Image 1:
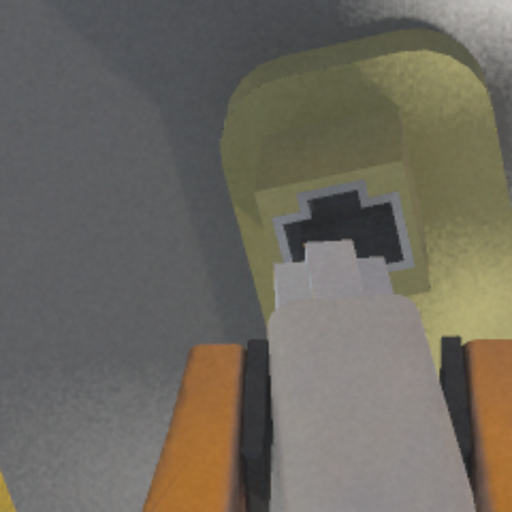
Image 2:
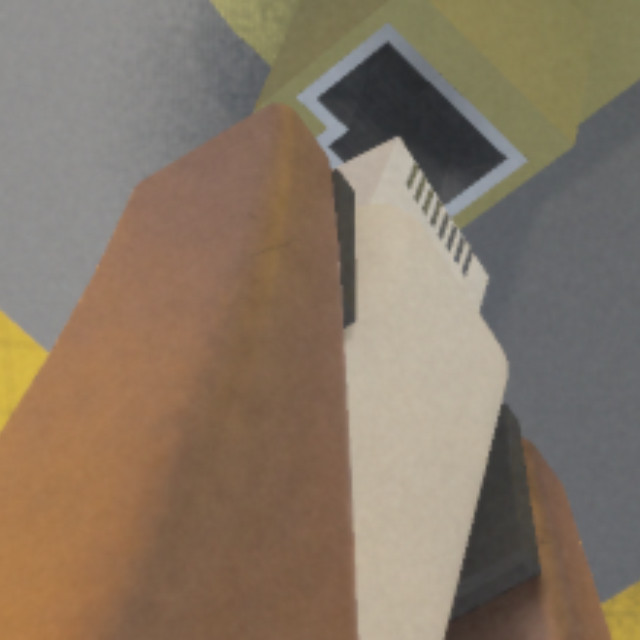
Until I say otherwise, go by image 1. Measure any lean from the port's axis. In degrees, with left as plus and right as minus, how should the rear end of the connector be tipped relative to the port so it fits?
+6°
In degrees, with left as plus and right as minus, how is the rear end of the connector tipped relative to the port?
-6°
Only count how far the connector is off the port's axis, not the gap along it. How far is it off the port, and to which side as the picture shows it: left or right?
2 mm to the left
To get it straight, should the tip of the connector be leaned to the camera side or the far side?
Lean it 3° to the far side.
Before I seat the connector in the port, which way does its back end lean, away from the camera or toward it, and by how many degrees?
Away from the camera, by 3 degrees.
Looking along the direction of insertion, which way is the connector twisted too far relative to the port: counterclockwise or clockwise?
clockwise
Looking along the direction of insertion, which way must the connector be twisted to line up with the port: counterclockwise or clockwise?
counterclockwise
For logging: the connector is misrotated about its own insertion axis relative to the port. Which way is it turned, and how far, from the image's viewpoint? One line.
clockwise 12 degrees
